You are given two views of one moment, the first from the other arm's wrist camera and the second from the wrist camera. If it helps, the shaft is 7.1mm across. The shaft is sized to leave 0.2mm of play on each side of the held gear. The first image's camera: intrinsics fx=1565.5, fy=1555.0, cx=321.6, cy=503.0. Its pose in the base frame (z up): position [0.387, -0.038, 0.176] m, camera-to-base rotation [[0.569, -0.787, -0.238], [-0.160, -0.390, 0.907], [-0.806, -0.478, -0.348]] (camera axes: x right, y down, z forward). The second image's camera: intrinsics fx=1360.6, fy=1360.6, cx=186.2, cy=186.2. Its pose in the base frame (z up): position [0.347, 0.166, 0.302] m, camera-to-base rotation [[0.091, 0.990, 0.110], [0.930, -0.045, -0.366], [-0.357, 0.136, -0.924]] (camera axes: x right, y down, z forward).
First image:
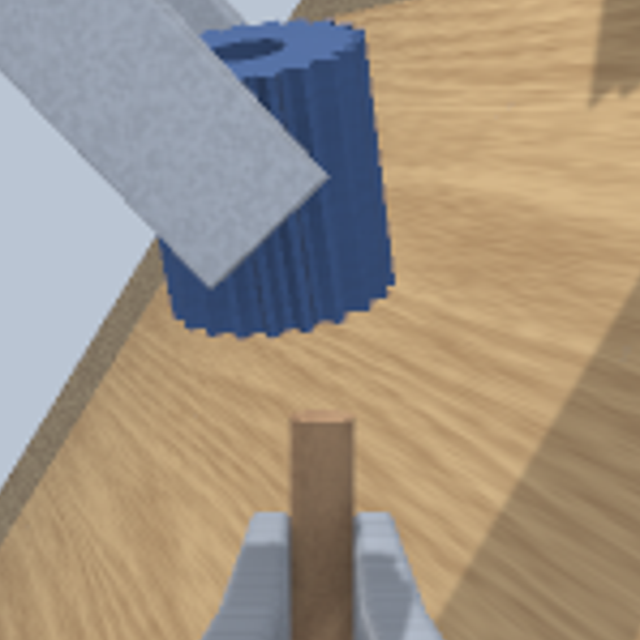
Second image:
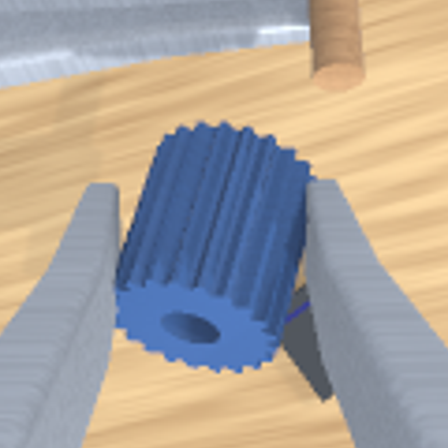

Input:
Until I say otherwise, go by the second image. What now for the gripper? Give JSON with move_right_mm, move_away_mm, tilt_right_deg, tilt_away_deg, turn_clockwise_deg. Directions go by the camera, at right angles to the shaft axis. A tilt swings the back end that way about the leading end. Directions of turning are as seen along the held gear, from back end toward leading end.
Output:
{"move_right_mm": 14.2, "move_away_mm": 2.4, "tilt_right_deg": 15, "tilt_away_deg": 7, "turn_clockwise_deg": 0}
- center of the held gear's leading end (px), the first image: (283, 292)
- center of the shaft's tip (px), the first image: (322, 416)
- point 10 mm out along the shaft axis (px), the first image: (322, 324)
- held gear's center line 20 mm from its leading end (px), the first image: (250, 88)
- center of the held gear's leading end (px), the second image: (236, 173)
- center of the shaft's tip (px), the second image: (338, 77)
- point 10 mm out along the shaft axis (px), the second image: (343, 141)
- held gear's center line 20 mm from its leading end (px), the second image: (197, 304)
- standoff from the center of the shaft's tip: 1.5 cm
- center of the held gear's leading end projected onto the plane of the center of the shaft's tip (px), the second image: (233, 74)
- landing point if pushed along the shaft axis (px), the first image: (284, 444)
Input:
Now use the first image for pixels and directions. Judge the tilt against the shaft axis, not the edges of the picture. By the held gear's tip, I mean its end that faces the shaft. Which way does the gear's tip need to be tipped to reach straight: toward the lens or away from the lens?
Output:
Toward the lens, by 14°.
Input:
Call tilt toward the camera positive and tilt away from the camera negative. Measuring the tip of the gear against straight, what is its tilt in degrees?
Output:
-14°
